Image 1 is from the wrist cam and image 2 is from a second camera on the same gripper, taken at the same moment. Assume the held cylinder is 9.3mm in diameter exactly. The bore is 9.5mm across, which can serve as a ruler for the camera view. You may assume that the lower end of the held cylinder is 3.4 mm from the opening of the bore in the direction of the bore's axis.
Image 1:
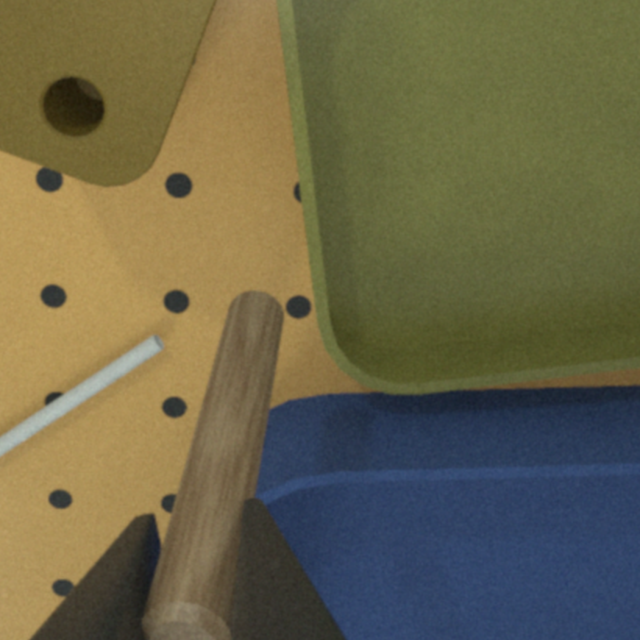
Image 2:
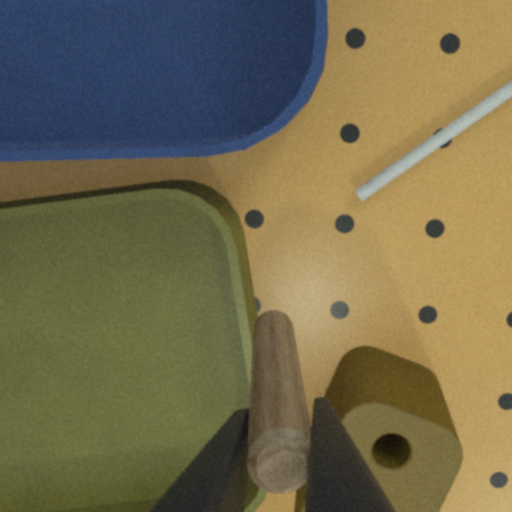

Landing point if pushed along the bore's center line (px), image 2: [274, 322]

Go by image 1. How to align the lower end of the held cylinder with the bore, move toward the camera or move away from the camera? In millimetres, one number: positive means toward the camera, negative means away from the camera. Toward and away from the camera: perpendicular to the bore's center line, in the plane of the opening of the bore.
23.6
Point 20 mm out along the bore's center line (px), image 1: [43, 142]
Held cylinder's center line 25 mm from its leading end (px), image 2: [275, 365]

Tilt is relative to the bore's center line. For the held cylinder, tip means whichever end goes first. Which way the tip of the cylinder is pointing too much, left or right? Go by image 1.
It points too much to the right.

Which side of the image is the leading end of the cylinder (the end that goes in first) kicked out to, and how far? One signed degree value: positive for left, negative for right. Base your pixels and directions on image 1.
-5°
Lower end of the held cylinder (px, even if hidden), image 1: [256, 311]
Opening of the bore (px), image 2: [391, 452]

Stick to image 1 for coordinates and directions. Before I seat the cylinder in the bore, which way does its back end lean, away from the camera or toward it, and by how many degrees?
Away from the camera, by 7 degrees.

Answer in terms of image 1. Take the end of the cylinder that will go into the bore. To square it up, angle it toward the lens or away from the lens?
Away from the lens
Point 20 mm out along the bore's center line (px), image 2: [399, 504]
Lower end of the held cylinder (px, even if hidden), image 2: [273, 328]
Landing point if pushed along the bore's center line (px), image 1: [256, 302]
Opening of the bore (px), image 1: [73, 107]
